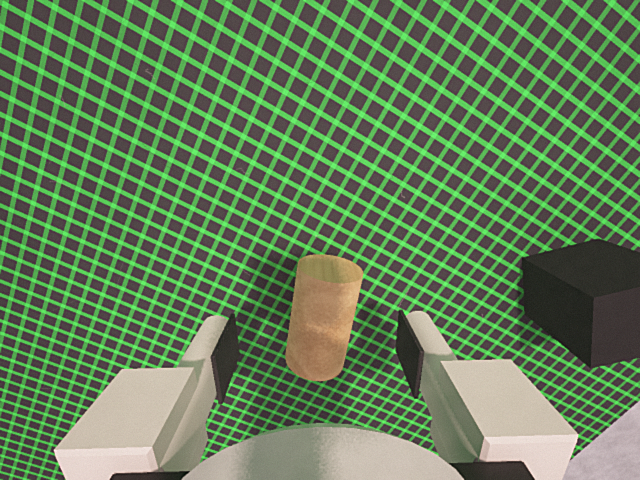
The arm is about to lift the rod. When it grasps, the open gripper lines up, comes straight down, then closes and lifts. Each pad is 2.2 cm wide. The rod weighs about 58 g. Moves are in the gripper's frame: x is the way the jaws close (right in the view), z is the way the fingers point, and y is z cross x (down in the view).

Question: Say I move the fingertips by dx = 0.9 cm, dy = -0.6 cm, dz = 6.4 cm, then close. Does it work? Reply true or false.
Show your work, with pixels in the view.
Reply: Open fingertips: (274, 264) and (384, 262)
Their height above the table: 1.2 cm
Way in: clear.
The fingers overlap it by 3.0 cm from their tips.
Width at the pads: 4.3 cm
Once gripped, the pads press on it about 5° from head-on.
Weight: about 58 g
Center of mass: (322, 315), 3.2 cm horizontally from the middle of where it's gripped
The pads can hold that.
Answer: true

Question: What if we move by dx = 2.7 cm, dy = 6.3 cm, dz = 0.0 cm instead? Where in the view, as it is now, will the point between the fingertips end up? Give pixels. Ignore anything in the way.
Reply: (369, 430)

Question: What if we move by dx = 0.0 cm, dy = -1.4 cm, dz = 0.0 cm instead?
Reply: (317, 304)
